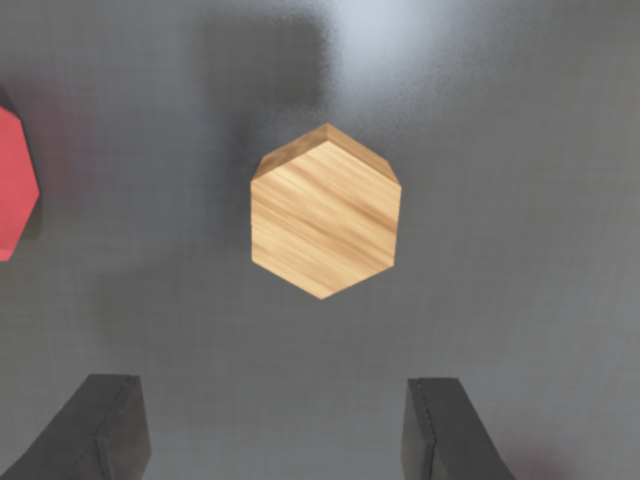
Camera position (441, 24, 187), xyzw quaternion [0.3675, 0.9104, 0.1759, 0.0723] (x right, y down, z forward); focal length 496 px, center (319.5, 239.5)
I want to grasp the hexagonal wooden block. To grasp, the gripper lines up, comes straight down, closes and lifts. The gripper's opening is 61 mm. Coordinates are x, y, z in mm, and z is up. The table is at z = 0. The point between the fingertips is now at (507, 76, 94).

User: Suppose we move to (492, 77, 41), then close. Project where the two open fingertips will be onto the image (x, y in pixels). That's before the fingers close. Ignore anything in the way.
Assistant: (228, 279) and (414, 281)

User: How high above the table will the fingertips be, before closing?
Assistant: 41 mm

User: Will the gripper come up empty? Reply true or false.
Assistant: true
